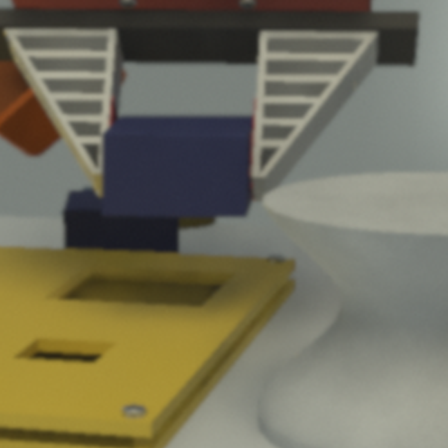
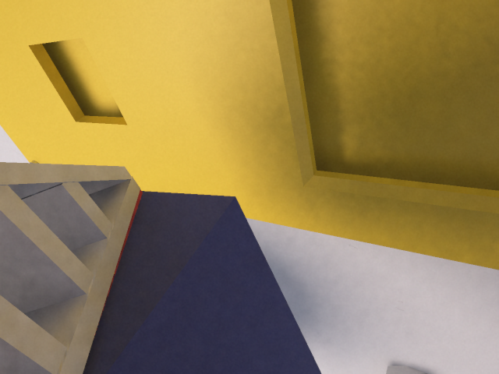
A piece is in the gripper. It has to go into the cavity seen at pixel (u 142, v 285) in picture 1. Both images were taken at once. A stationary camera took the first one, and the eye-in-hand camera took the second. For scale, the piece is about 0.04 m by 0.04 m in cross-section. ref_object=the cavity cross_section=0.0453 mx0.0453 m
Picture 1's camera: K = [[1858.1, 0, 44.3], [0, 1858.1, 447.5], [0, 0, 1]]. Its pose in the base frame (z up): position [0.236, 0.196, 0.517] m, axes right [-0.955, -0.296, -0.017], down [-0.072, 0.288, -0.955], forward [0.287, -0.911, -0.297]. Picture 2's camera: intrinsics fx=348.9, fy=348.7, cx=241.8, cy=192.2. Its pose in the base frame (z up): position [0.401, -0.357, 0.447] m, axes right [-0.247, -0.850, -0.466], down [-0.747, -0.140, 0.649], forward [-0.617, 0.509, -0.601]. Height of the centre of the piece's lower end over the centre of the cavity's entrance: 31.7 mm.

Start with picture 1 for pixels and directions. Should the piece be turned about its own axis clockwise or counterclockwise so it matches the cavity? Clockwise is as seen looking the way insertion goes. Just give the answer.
Clockwise
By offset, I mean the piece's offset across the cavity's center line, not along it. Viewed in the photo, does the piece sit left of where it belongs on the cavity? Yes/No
No
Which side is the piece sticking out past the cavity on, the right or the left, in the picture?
right
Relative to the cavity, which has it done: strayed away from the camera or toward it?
toward
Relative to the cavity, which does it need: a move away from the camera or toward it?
away
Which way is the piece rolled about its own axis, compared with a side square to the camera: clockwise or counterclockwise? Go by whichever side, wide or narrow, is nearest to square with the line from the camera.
Clockwise
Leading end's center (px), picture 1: (181, 204)
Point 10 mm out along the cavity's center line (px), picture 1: (142, 254)
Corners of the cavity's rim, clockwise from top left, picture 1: (51, 297), (92, 267), (228, 274), (197, 305)
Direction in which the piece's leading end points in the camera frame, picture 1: [0.02, 0.95, 0.30]
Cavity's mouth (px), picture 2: (444, 75)
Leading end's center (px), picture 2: (184, 279)
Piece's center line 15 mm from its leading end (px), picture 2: (125, 363)
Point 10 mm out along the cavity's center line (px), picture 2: (434, 112)
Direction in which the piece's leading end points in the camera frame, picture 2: [0.47, -0.65, 0.60]
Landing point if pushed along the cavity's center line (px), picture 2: (265, 165)
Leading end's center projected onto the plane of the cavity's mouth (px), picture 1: (180, 312)
